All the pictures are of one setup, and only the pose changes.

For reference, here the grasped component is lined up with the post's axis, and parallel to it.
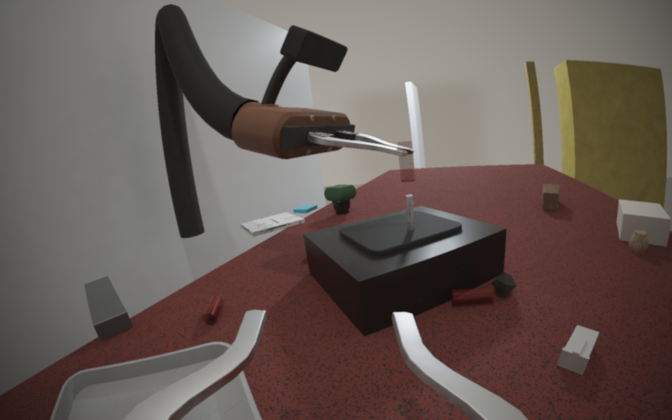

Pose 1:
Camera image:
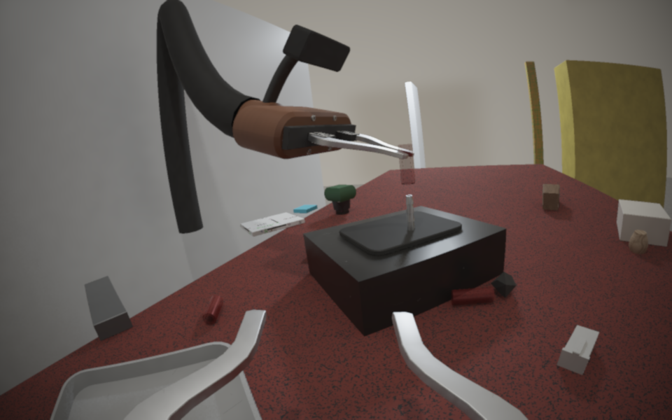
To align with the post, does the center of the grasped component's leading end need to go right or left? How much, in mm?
0.1 mm right

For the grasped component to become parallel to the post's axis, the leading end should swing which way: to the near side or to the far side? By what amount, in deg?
1° to the far side
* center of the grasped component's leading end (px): [408, 183]
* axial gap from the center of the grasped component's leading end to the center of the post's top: 9.8 mm

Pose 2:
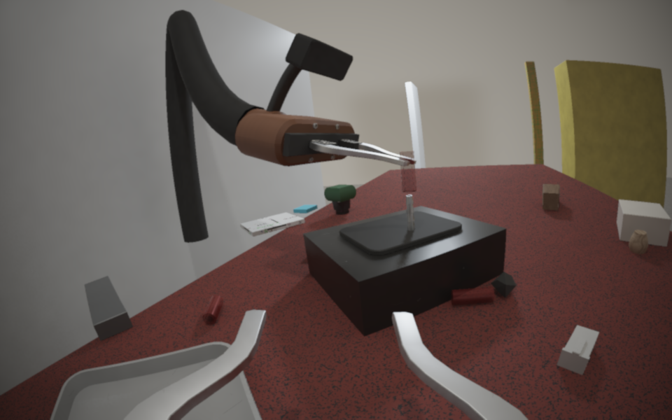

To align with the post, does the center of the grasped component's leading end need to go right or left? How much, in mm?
0.5 mm left

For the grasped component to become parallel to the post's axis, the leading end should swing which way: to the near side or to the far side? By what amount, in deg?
3° to the far side
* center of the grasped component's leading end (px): [409, 191]
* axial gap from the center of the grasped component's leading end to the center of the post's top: 4.3 mm

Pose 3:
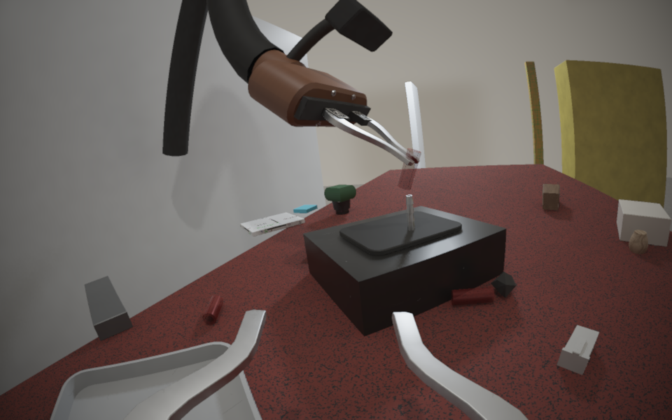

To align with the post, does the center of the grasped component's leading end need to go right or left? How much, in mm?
3.8 mm right

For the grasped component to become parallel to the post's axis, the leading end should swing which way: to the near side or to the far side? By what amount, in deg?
6° to the near side
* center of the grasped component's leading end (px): [403, 187]
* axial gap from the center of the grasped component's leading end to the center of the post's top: 6.5 mm

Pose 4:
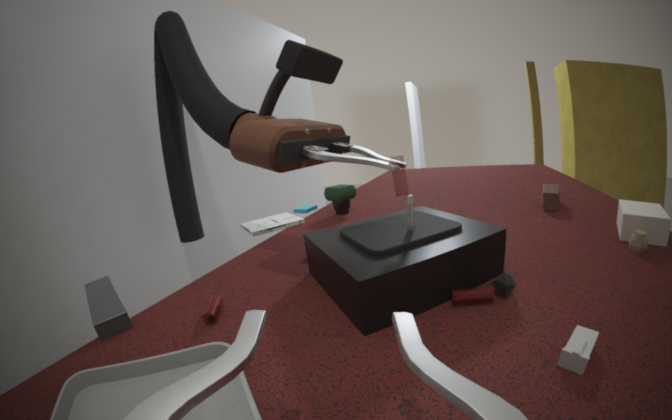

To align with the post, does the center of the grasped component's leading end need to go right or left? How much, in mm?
5.5 mm right

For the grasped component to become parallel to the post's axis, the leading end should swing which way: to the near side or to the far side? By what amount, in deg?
5° to the far side
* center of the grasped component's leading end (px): [402, 194]
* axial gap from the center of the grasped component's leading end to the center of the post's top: 0.7 mm
